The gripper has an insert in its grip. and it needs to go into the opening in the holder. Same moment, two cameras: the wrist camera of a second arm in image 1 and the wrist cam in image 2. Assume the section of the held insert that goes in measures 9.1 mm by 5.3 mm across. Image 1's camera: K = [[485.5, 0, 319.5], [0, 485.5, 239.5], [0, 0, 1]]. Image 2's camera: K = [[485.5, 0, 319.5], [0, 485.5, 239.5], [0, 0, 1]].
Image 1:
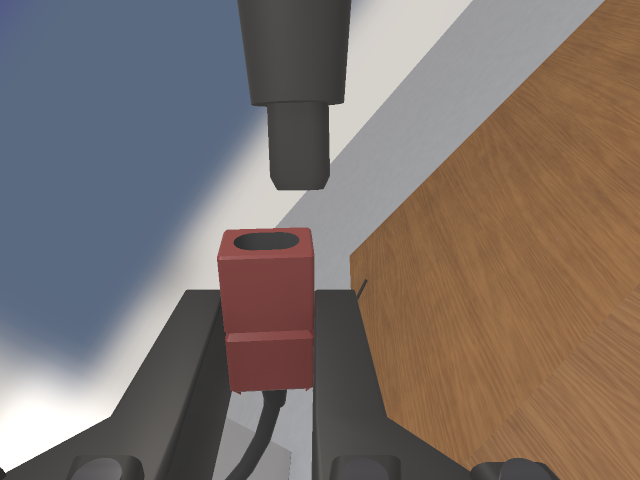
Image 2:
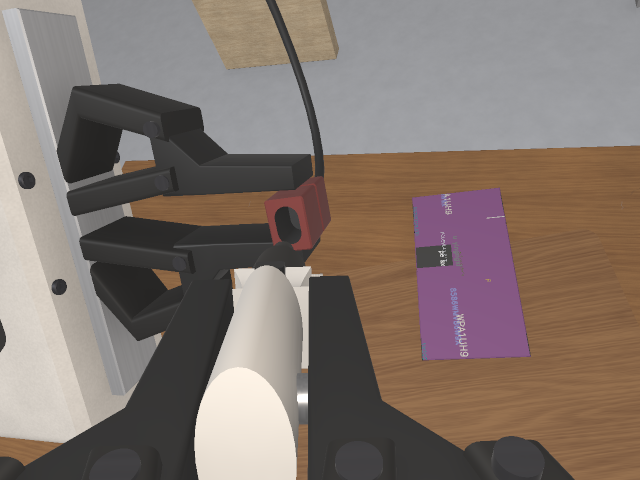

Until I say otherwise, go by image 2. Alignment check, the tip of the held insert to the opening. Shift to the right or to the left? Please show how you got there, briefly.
Tip at (284, 256), opening at (288, 225)
Gap along the axis ≈ 8.4 mm
Pushed straight in, it lands at (293, 245)
Its miss has a component of 4.7 px to the right
Scale that way ≈ 3.66 px/mm
Offset = 4.7 / 3.66 = 1.3 mm
Final answer: left
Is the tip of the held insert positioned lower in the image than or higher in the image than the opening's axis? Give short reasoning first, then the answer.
Tip at (284, 256), opening at (288, 225)
Gap along the axis ≈ 8.4 mm
Pushed straight in, it lands at (293, 245)
Its miss has a component of 19.2 px toward the bottom of the picture
Scale that way ≈ 3.59 px/mm
Offset = 19.2 / 3.59 = 5.3 mm
Final answer: lower
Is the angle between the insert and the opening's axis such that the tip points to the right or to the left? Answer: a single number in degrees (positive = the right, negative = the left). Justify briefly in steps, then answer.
Tip at (284, 256)
50 mm back along its center line: (264, 362)
If it were straight, that would be at (191, 371)
The difference has a component of 70.9 px to the right
At about 6.18 px/mm, that's 70.9 / 6.18 = 11.5 mm
Its rear end leans asin(11.5 / 50) = 13° that way, so its tip points to the left
Final answer: -13
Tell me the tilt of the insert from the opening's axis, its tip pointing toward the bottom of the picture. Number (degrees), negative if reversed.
+3
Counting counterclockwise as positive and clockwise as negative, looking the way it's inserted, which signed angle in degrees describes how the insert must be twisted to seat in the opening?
9°
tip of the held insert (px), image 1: (300, 189)
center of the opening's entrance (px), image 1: (266, 240)
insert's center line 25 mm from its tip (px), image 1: (294, 12)
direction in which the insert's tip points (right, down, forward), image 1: [0.02, 0.98, 0.20]
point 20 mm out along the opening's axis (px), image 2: (263, 252)
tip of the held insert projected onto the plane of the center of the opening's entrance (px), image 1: (301, 239)
